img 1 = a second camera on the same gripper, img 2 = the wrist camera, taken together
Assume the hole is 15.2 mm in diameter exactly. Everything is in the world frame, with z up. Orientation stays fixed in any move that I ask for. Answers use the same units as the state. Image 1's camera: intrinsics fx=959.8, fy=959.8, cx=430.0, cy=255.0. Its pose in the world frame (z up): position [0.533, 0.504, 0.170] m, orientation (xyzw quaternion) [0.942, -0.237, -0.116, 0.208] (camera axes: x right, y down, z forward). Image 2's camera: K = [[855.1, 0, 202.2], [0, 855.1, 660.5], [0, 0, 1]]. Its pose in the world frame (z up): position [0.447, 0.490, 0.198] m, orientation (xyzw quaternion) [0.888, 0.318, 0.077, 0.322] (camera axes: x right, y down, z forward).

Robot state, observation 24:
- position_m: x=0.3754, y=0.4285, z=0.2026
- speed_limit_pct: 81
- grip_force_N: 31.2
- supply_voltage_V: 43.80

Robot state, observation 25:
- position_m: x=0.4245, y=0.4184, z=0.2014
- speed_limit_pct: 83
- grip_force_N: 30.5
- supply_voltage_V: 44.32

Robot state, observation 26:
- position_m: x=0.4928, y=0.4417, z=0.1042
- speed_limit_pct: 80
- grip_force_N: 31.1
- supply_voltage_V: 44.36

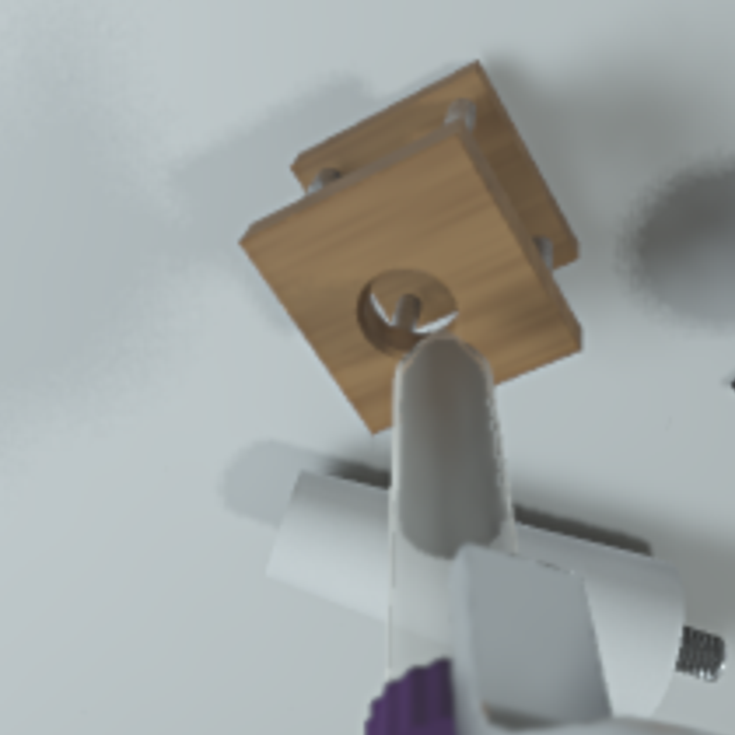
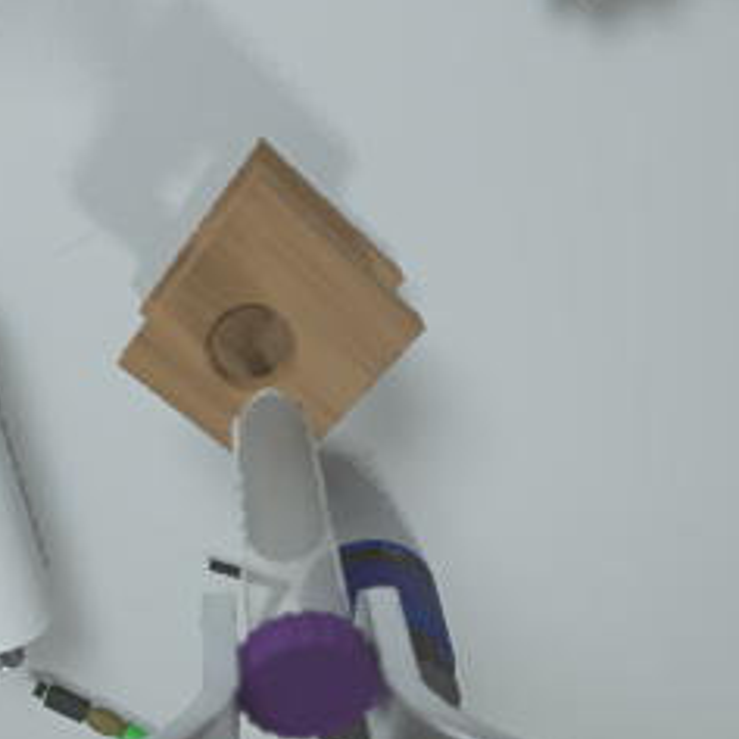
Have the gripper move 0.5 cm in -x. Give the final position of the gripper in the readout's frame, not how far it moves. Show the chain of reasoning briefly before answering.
Now at x=0.4928, y=0.4417, z=0.1042
Move by x=-0.0050, y=0.0000, z=0.0000
x: 0.4928 - 0.0050 = 0.4878
y: 0.4417 + 0.0000 = 0.4417
z: 0.1042 + 0.0000 = 0.1042
Answer: x=0.4878, y=0.4417, z=0.1042

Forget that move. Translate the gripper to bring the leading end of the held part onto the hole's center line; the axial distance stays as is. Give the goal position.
x=0.4872, y=0.4437, z=0.1042
